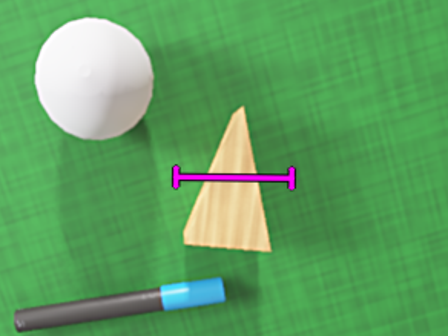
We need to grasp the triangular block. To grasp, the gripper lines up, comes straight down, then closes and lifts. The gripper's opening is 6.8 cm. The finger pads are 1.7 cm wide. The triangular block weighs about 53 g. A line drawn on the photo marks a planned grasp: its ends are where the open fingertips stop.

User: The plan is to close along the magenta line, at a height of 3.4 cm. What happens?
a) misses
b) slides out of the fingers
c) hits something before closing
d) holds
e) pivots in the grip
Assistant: d
